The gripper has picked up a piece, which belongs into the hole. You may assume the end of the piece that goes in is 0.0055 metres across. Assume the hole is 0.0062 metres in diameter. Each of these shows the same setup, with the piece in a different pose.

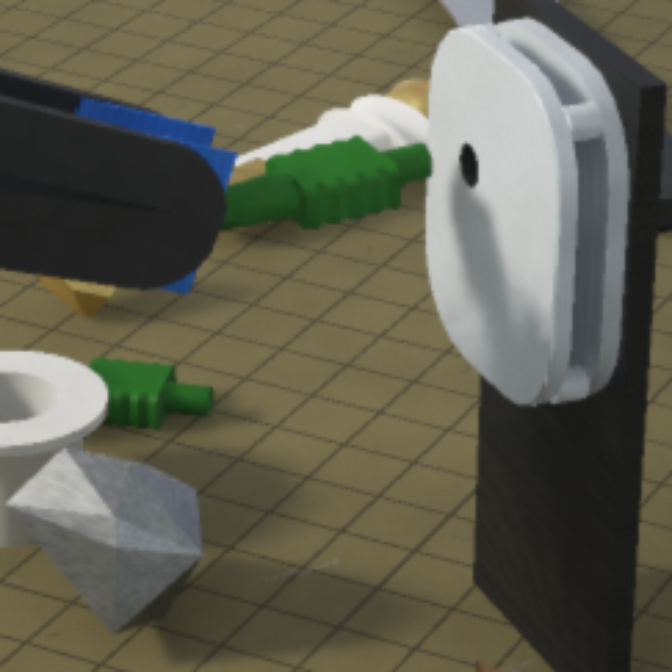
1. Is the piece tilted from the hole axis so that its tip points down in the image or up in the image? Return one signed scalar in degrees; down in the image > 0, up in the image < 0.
-4.1
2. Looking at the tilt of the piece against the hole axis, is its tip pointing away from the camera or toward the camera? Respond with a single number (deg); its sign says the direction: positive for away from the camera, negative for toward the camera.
2.2
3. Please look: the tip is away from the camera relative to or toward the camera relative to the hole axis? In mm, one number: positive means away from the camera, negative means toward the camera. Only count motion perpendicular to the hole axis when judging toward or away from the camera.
4
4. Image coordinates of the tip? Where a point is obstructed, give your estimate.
(425, 160)
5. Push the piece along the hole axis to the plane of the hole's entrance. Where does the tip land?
(456, 154)
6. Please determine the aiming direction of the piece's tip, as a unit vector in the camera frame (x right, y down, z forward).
[0.86, -0.25, 0.43]
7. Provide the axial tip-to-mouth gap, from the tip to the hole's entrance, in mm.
5 mm

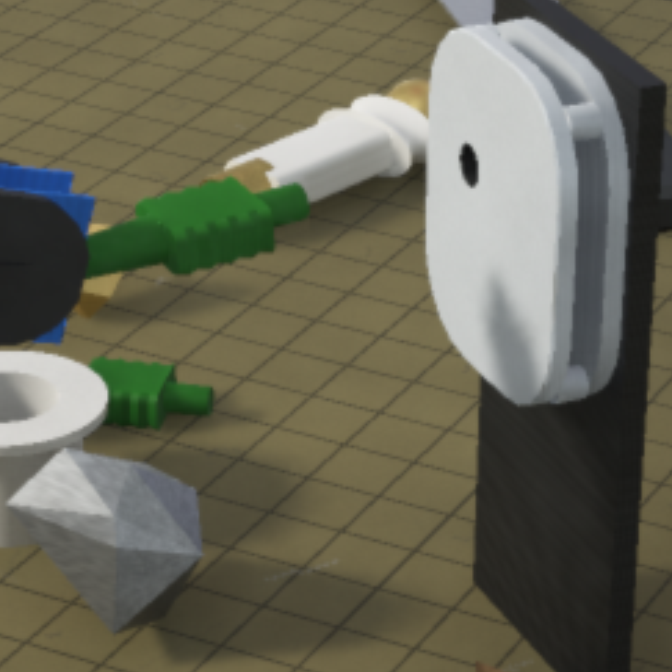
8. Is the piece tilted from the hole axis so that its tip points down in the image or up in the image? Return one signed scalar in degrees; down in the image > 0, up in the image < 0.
-5.1
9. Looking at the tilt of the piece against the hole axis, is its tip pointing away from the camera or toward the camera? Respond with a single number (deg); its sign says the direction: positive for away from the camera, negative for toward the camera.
1.9
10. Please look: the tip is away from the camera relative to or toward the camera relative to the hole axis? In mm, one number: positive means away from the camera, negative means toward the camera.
0
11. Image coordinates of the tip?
(301, 200)
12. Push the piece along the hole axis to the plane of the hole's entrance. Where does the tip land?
(471, 173)
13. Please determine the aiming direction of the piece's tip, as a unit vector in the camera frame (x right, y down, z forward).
[0.86, -0.27, 0.43]
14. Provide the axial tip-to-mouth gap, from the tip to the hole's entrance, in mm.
27 mm

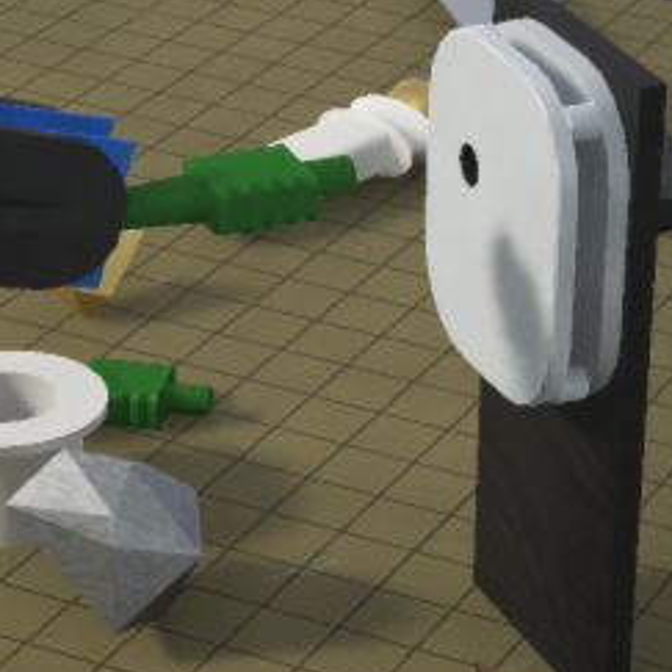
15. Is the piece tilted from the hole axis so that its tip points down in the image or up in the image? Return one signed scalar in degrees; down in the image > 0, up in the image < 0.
0.0
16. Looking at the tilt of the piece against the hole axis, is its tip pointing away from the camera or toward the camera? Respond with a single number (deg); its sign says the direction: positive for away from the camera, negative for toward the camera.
0.0
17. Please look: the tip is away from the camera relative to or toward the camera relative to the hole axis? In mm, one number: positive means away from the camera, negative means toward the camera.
-6
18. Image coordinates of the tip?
(349, 173)
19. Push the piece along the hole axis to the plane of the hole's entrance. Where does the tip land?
(483, 151)
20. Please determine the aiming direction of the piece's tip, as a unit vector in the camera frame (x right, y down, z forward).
[0.89, -0.18, 0.41]
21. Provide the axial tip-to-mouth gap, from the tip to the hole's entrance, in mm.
21 mm

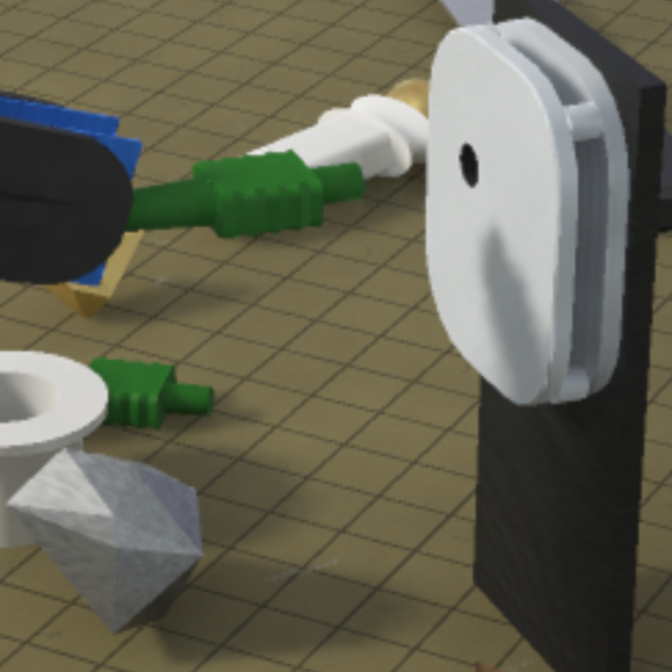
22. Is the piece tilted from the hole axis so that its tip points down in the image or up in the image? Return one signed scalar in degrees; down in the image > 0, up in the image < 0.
1.5
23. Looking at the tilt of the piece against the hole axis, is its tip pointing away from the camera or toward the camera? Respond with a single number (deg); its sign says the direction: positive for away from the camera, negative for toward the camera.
-2.8
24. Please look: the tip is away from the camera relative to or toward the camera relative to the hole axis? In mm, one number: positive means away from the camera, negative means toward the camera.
-3
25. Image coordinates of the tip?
(358, 180)
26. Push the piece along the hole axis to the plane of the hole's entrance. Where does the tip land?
(477, 161)
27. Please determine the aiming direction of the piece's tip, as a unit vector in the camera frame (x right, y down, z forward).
[0.92, -0.16, 0.37]
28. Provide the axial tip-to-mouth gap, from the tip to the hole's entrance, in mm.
19 mm

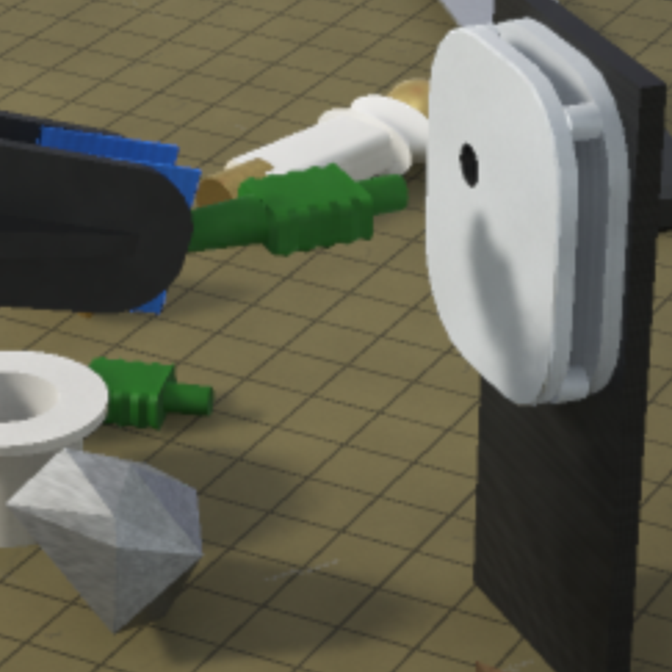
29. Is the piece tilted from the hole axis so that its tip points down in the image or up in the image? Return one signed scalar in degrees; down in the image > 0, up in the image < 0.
-1.3
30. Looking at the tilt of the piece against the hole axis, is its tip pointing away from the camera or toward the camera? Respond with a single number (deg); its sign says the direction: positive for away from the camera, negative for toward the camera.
1.8
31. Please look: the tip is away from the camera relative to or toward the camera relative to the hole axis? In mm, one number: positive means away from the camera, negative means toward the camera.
1
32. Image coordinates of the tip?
(400, 191)
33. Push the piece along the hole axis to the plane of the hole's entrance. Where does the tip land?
(470, 180)
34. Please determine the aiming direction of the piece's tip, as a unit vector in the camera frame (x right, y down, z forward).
[0.88, -0.21, 0.43]
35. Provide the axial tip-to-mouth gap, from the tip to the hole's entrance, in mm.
11 mm

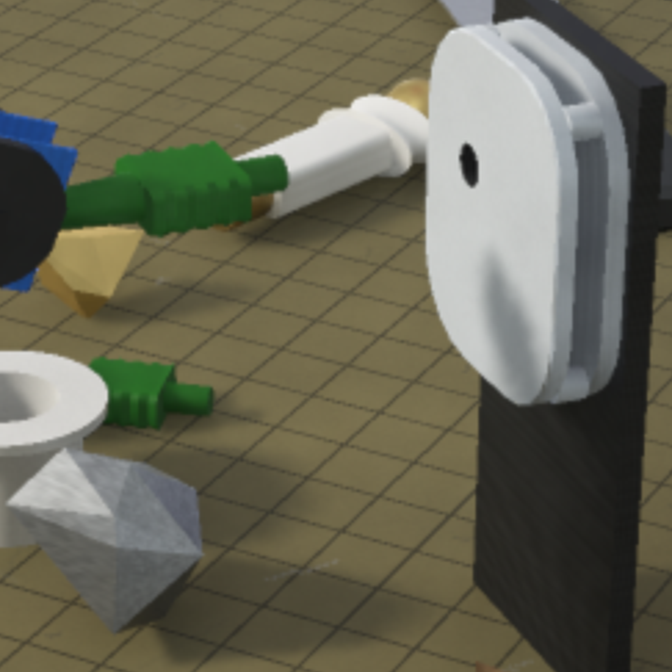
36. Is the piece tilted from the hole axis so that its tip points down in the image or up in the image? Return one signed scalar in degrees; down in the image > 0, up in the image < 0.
-0.5
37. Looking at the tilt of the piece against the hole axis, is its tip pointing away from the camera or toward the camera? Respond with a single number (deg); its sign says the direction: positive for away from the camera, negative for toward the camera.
2.9
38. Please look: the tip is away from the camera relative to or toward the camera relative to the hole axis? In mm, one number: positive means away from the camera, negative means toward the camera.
0
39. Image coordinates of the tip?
(281, 172)
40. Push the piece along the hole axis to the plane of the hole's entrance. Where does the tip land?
(466, 143)
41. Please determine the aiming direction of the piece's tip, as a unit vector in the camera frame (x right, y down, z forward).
[0.87, -0.19, 0.45]
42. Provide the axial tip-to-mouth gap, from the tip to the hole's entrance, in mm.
29 mm

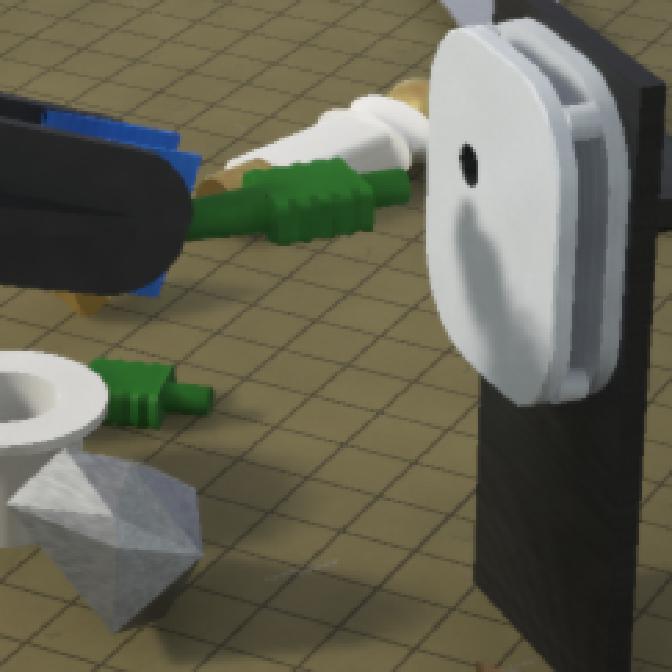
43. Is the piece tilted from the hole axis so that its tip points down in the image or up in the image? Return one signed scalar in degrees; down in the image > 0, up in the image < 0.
0.0
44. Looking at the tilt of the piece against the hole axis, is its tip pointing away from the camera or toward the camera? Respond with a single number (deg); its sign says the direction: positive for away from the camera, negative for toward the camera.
0.0
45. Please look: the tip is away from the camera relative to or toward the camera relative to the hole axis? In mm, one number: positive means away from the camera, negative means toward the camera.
4
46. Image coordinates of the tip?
(403, 185)
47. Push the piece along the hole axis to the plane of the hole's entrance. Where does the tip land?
(460, 176)
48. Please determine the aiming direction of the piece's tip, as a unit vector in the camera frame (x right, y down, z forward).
[0.89, -0.18, 0.41]
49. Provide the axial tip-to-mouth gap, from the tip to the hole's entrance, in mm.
9 mm

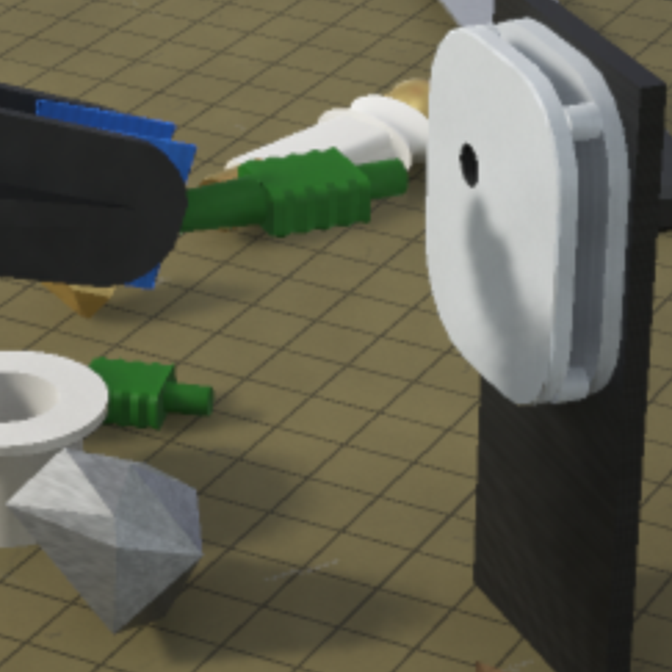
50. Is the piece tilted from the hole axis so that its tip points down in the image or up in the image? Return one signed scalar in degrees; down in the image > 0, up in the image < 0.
0.0
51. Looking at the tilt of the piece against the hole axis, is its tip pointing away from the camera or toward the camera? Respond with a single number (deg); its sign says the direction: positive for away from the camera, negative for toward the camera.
0.0
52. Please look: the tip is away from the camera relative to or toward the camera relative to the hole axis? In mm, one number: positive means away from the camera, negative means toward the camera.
0
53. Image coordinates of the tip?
(400, 176)
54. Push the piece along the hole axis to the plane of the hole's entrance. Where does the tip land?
(469, 165)
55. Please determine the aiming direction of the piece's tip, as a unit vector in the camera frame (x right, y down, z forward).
[0.89, -0.18, 0.41]
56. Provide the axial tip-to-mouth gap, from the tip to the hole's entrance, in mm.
11 mm
